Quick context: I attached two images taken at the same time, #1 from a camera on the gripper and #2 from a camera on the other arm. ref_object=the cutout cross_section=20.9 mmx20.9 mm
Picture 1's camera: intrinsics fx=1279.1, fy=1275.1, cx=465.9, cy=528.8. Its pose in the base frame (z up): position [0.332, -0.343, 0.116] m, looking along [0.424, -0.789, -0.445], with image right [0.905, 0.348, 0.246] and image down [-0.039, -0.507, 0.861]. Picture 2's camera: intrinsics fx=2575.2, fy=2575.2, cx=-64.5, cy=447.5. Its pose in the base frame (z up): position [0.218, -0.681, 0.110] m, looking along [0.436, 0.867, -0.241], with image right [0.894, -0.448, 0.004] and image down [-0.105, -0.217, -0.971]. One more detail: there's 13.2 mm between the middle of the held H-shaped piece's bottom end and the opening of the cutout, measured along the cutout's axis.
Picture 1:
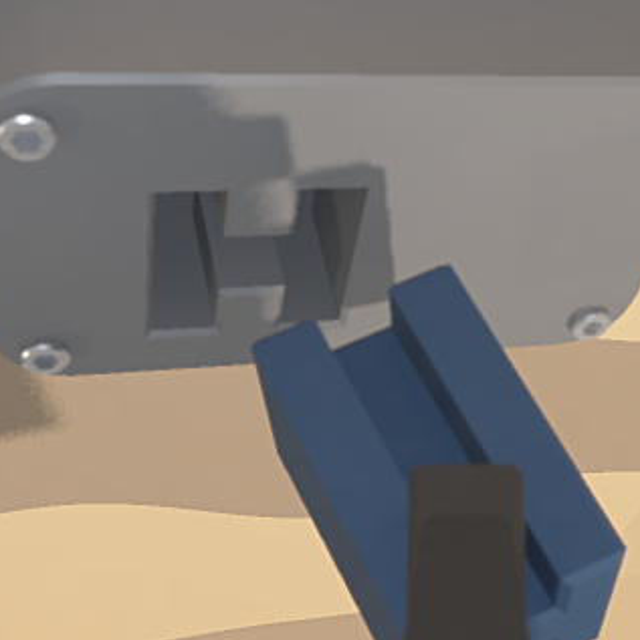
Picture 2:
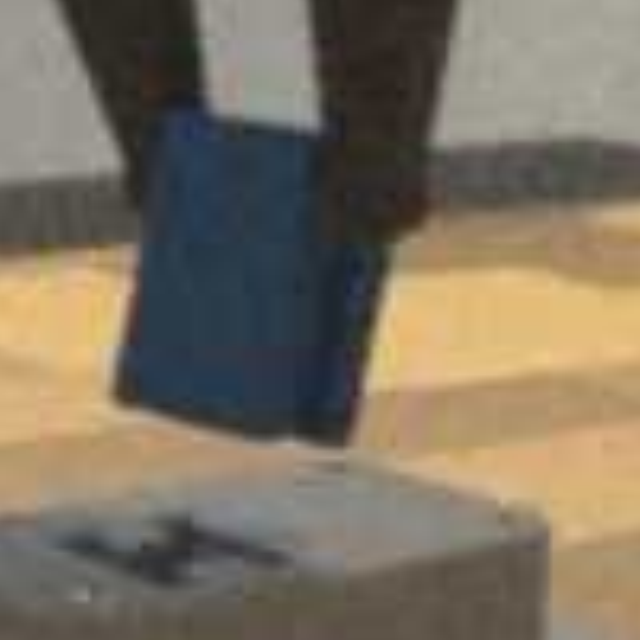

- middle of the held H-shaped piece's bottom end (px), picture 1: (355, 357)
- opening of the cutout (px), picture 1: (256, 266)
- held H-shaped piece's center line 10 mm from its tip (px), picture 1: (399, 435)
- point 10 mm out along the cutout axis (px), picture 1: (273, 343)
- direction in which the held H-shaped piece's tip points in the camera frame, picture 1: [-0.46, -0.81, 0.37]
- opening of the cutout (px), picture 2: (181, 549)
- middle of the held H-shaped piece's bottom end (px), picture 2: (229, 427)
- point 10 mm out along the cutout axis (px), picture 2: (183, 464)
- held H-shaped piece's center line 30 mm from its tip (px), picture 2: (283, 169)
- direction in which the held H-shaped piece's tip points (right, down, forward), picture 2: [-0.19, 0.98, 0.10]
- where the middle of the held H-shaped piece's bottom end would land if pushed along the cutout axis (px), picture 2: (226, 537)
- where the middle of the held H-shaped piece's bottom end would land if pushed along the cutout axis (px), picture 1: (329, 257)

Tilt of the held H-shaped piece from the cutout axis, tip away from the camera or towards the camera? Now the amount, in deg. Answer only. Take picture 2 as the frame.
towards, 9°

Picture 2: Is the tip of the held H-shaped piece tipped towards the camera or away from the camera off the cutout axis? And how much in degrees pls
towards, 9°

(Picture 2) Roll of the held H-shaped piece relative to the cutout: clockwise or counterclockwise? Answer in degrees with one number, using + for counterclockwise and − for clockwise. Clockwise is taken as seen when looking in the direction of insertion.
13

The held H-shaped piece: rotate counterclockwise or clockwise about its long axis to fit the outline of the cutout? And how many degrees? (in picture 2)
clockwise, 13°

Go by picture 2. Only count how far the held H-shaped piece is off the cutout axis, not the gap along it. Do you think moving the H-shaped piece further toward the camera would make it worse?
No

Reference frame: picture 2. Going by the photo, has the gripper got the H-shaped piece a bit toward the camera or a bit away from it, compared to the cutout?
A bit away from the camera, 5.7 mm.
